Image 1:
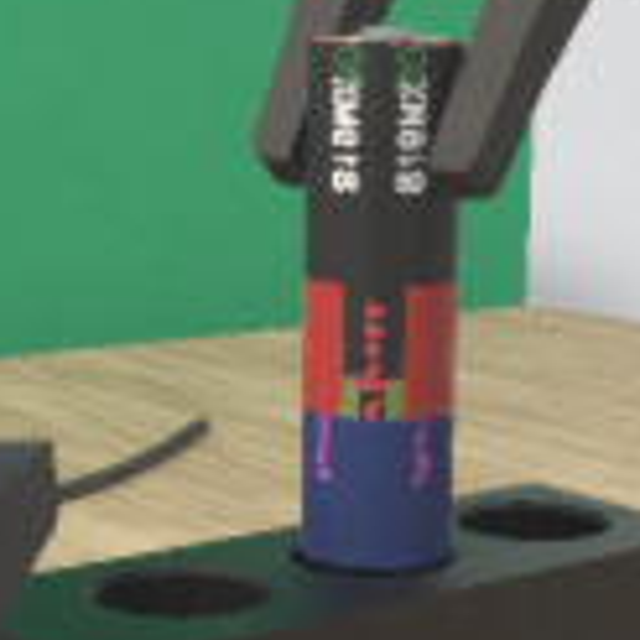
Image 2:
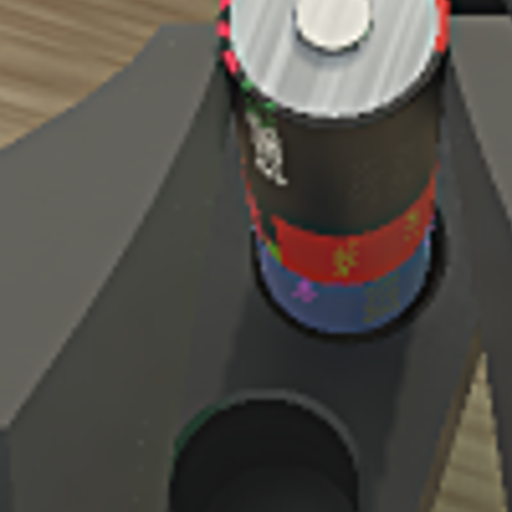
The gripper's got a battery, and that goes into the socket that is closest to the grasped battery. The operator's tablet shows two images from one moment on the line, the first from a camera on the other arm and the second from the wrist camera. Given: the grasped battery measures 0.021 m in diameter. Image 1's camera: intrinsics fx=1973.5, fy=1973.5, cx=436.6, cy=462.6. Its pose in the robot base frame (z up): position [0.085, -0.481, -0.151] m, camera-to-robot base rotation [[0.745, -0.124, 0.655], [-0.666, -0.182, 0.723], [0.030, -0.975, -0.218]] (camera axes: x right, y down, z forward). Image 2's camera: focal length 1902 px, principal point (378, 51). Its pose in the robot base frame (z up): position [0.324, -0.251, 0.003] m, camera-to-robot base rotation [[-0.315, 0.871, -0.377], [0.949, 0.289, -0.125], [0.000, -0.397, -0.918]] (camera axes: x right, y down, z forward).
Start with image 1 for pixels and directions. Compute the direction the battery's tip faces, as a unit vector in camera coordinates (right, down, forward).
[-0.03, 0.98, 0.22]
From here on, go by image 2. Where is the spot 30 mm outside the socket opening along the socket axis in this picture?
(345, 165)
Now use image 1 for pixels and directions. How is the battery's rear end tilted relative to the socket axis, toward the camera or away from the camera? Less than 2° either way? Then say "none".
none
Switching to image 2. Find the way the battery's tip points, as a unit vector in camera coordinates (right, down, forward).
[0.00, 0.40, 0.92]
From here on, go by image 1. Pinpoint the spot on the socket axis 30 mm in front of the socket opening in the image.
(375, 339)
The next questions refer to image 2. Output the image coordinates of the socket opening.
(349, 248)
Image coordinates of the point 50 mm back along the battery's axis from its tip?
(337, 101)
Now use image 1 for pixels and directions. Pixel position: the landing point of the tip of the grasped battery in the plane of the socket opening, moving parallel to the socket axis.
(375, 552)
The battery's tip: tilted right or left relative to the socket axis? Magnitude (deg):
0°
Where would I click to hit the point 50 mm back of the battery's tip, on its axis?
(383, 191)
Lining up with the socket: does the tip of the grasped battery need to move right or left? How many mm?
Left, 1 mm
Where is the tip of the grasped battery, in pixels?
(375, 551)
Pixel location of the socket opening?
(370, 552)
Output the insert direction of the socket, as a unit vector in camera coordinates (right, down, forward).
[-0.03, 0.98, 0.22]
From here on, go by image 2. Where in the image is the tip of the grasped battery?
(344, 251)
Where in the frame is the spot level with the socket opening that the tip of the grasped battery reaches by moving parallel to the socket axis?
(344, 252)
